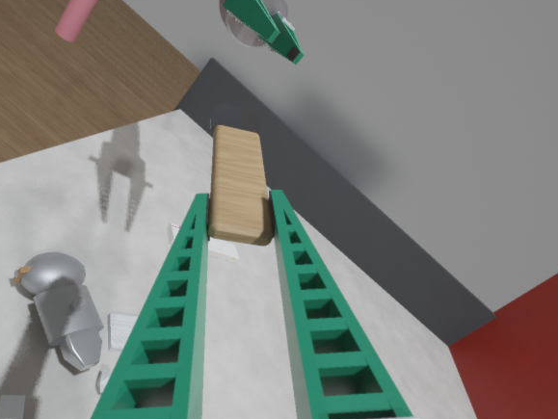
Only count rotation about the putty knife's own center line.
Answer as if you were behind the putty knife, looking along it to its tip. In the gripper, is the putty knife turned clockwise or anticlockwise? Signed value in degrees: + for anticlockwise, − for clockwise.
-17
